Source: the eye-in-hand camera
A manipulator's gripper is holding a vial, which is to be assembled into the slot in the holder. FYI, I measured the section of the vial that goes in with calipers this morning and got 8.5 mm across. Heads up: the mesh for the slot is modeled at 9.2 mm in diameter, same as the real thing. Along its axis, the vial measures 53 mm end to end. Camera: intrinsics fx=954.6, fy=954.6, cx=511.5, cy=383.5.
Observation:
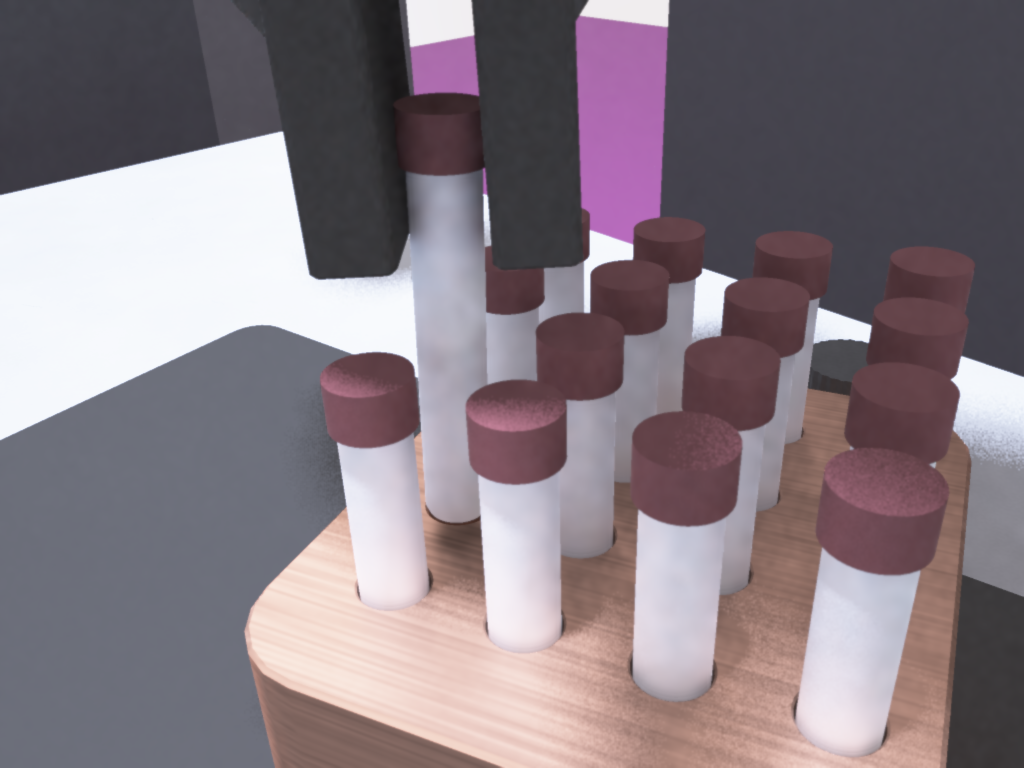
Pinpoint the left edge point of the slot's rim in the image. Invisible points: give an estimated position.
[427, 506]
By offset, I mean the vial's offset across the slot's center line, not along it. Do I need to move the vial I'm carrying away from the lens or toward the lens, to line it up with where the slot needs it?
I need to move it away from the lens.
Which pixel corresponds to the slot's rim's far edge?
[458, 484]
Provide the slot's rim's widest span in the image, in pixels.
66 px
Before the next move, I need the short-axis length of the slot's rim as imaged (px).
39 px
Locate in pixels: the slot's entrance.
[460, 503]
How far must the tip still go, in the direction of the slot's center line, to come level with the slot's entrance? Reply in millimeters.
2.2 mm
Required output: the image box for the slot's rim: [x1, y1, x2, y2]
[427, 484, 493, 524]
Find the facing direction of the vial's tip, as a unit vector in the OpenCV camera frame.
[0.00, 0.87, 0.49]
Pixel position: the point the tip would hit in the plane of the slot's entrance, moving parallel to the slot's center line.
[458, 518]
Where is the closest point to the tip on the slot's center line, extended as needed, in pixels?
[459, 490]
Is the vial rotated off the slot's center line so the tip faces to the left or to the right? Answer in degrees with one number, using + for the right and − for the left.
-2
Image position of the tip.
[457, 504]
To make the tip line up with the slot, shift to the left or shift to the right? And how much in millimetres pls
right, 0.3 mm
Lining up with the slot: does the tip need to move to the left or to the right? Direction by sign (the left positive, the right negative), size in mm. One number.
-0.3
